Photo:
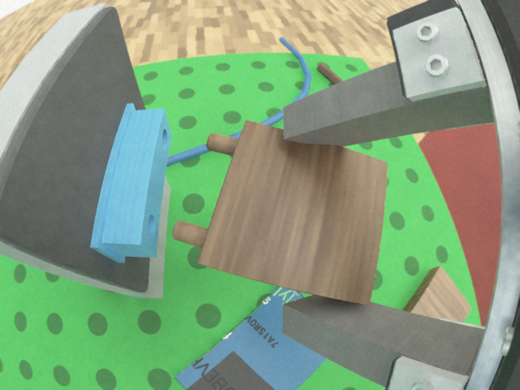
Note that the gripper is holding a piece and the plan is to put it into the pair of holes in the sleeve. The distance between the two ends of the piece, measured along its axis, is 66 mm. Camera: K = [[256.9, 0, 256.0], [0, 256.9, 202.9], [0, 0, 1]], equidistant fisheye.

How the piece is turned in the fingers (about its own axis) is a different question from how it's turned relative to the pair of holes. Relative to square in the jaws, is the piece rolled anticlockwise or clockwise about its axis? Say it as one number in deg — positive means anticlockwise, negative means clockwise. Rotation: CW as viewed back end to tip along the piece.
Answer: -18

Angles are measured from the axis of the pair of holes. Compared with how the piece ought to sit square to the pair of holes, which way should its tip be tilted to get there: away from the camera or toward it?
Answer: Toward it

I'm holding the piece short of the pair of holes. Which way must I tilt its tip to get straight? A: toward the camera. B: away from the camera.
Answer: A

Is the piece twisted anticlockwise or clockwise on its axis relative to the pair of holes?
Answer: Anticlockwise

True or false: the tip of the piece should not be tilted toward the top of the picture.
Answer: True

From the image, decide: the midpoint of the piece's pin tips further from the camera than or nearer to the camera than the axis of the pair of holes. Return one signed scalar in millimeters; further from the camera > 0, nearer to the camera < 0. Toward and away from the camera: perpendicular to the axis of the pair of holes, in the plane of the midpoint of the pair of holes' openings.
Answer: 2.5
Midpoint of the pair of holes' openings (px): [157, 178]
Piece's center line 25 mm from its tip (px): [263, 201]
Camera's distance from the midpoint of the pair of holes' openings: 8.9 cm
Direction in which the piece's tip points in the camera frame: [-0.96, -0.27, 0.03]
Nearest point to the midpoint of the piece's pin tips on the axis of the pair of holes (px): [191, 178]
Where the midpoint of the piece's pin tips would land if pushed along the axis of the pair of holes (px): [159, 182]
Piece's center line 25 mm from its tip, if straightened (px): [265, 182]
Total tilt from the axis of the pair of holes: 17°
